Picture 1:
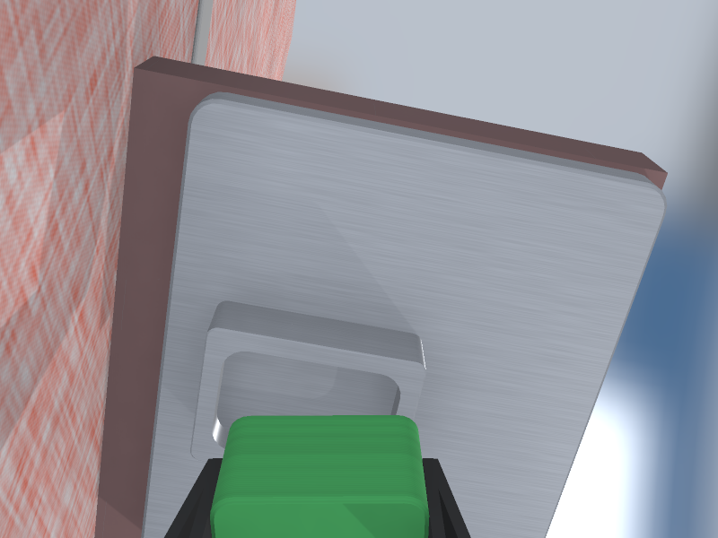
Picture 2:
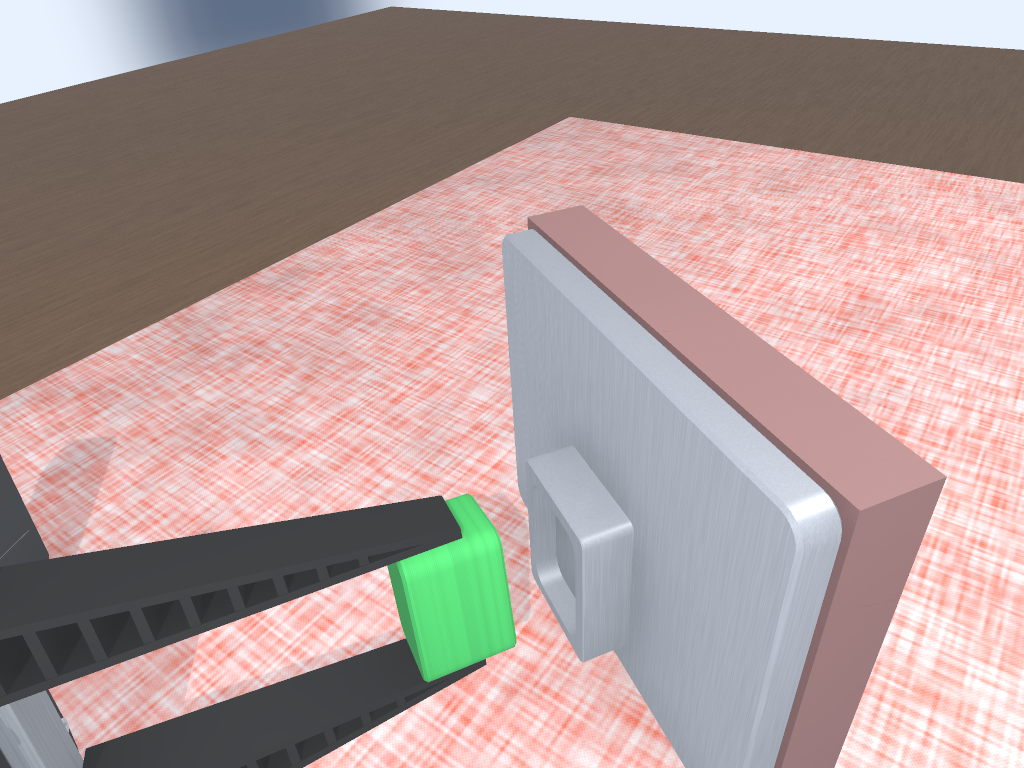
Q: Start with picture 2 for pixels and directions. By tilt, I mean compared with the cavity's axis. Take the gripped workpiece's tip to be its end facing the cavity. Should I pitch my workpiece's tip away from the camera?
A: No.
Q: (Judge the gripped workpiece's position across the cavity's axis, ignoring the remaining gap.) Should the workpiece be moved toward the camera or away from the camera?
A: away from the camera
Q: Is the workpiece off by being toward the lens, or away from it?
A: Toward the lens, 3.9 mm.
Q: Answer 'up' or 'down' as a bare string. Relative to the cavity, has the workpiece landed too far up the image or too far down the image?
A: up
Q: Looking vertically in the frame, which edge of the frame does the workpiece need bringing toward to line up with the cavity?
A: The bottom edge
